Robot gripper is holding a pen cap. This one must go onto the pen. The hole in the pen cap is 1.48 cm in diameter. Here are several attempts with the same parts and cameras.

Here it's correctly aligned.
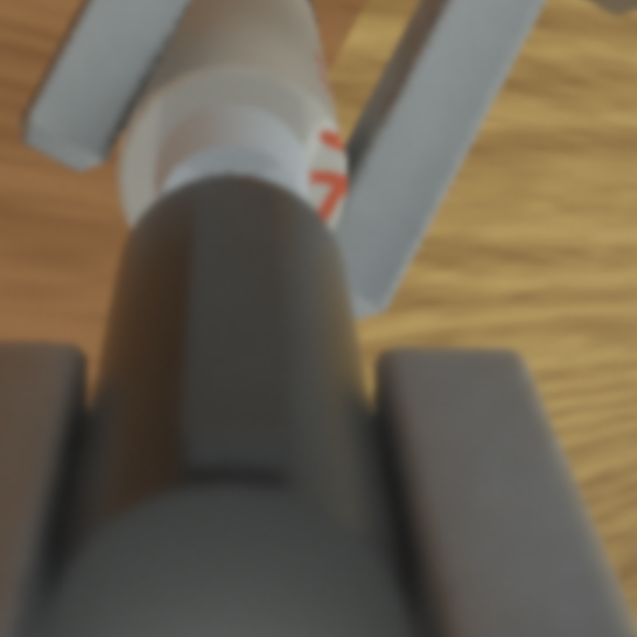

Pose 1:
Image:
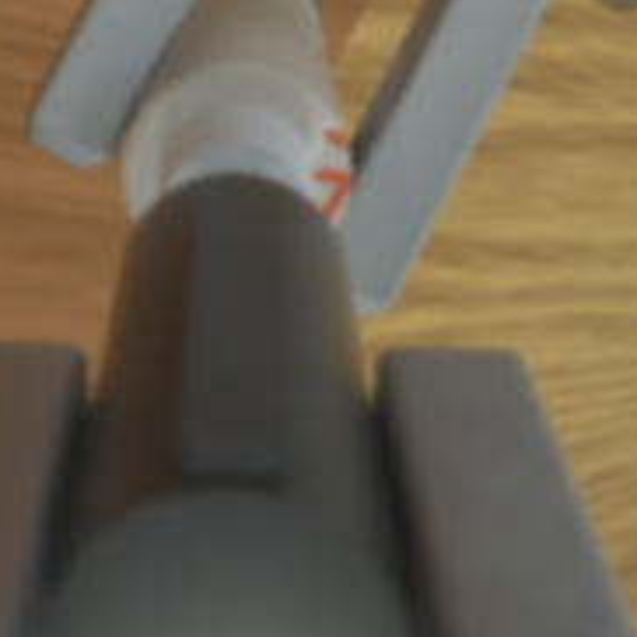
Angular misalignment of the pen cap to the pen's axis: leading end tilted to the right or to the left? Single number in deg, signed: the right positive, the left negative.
0
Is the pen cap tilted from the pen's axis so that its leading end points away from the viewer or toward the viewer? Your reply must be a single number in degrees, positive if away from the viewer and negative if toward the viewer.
0
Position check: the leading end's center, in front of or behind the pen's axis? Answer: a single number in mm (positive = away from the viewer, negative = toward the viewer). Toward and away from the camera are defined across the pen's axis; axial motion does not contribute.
-0.1
